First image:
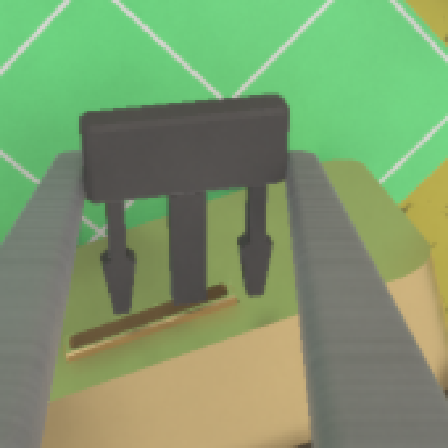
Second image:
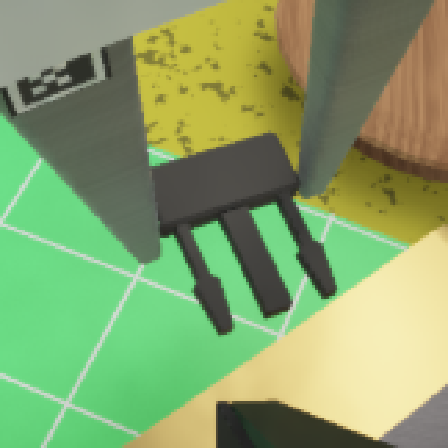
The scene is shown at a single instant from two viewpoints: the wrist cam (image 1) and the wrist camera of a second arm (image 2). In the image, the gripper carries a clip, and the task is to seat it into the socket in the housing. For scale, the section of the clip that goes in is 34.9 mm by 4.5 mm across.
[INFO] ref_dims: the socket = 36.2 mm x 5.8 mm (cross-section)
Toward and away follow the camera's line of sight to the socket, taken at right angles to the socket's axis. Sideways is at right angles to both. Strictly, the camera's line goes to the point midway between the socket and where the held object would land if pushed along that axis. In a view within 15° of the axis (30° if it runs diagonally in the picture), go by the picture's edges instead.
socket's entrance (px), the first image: [148, 315]
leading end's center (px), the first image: [188, 298]
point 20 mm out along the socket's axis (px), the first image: [119, 238]
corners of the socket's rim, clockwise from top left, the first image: [68, 336], [224, 282], [229, 294], [69, 350]
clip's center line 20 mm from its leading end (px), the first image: [186, 219]
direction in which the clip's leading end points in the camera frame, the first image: [0.00, 0.84, 0.54]
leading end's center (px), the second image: [279, 312]
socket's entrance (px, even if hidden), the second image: [260, 368]
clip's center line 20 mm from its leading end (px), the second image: [245, 240]
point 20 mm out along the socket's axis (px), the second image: [208, 310]
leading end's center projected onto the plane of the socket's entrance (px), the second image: [296, 330]
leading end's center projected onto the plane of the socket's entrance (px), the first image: [196, 321]
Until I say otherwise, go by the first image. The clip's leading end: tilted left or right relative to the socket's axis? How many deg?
14° left
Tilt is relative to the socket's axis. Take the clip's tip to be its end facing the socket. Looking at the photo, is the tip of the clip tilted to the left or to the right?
To the left.
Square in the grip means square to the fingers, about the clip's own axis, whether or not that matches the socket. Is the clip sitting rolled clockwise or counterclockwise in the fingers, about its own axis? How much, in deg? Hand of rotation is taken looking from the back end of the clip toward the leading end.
11° counterclockwise
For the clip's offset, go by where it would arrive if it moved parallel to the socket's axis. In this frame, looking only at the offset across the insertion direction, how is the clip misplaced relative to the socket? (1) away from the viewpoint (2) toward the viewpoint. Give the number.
2
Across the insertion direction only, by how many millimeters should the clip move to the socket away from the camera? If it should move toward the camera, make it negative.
+9.0 mm
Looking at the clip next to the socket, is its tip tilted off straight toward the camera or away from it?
Its tip is tilted off away from the camera.
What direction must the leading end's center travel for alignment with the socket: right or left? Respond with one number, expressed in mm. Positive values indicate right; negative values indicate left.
-9.2
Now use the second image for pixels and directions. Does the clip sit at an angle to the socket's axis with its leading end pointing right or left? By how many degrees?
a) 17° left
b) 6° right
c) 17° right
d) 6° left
a
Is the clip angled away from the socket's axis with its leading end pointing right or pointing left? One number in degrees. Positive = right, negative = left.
-17
